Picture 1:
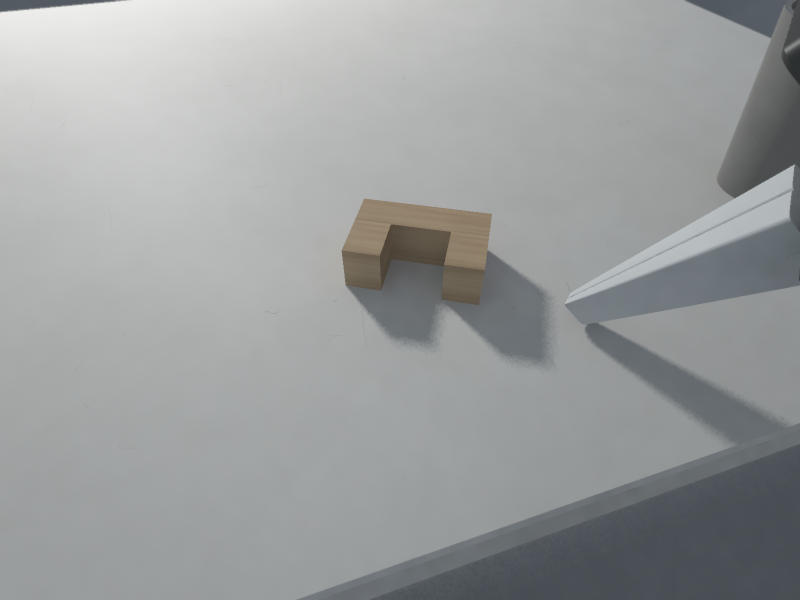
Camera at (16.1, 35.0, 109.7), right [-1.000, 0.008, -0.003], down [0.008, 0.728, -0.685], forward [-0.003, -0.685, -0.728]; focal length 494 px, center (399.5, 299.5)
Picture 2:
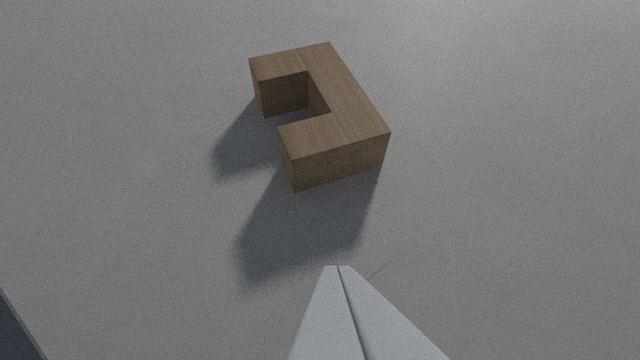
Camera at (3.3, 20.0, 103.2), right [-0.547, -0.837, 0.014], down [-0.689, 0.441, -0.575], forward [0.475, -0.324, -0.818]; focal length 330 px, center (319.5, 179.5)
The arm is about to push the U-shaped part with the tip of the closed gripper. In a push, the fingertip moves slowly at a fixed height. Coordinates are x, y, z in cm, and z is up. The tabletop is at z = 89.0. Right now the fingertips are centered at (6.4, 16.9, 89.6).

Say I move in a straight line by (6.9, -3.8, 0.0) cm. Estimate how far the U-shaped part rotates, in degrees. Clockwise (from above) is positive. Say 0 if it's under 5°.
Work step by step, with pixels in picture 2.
The push goes from (336, 283) to (321, 140).
In picture 2, it goes mostly up.
The center of mass is at (319, 109). Projected to the push's height, it's at (319, 119).
The push's line passes through the center of mass.
Pushing up, through the center of mass, slides it with almost no turn.
Answer: 0

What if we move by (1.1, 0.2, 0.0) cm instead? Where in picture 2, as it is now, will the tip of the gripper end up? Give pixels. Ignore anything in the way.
(318, 264)
